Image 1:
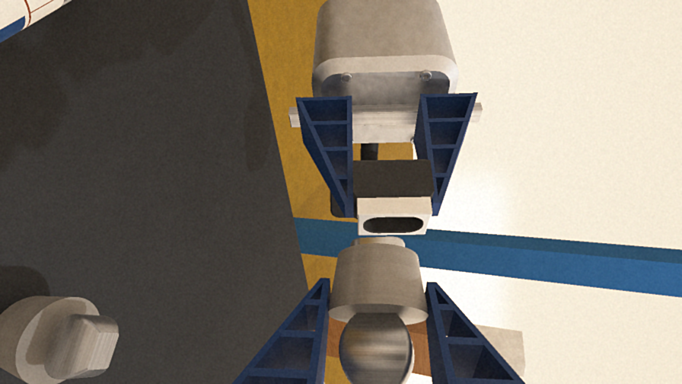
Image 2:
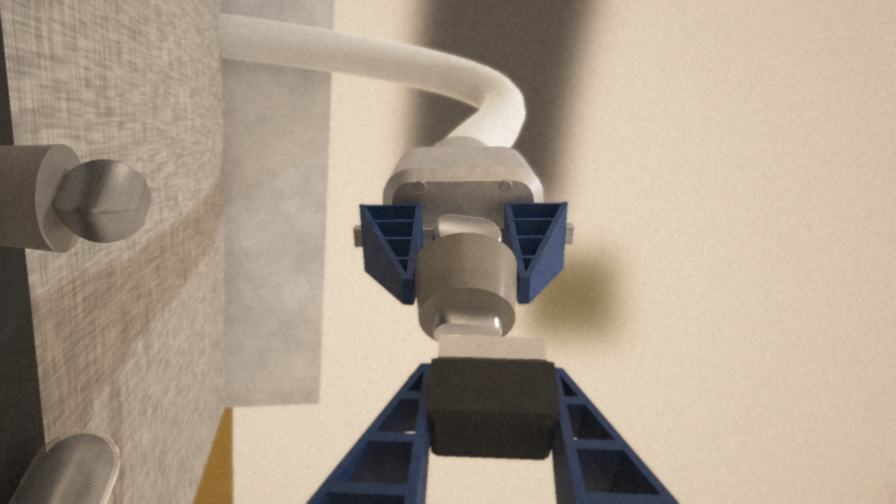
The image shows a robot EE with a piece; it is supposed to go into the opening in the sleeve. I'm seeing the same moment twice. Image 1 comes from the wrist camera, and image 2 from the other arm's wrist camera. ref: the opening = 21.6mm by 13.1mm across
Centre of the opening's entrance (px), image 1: (393,225)
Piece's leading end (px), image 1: (377,242)
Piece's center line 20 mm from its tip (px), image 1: (377,298)
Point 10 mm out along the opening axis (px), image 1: (394,250)
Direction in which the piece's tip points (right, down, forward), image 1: [0.05, -0.87, 0.50]
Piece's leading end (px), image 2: (467,336)
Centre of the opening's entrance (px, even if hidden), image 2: (490,355)
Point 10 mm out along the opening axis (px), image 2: (489,326)
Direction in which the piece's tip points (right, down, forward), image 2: [0.00, 0.69, -0.72]
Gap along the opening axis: 8 mm
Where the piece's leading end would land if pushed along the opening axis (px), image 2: (466,360)
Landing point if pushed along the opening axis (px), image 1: (376,222)

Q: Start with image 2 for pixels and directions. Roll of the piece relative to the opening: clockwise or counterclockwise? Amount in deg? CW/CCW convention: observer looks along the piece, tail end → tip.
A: 10° counterclockwise

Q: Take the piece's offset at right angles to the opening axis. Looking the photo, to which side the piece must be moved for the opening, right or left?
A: Right

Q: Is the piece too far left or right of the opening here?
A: left

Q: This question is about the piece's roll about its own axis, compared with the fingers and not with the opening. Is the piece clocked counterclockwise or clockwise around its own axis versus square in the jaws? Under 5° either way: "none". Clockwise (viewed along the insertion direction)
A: Counterclockwise

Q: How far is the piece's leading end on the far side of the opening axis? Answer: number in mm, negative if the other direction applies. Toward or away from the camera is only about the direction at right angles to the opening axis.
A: 2

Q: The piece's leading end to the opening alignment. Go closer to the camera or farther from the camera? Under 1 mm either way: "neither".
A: Closer

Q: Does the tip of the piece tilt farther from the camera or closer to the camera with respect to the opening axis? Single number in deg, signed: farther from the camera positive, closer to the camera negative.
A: 0

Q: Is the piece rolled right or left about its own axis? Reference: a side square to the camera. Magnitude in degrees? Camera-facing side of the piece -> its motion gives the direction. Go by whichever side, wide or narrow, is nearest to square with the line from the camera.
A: 11° right
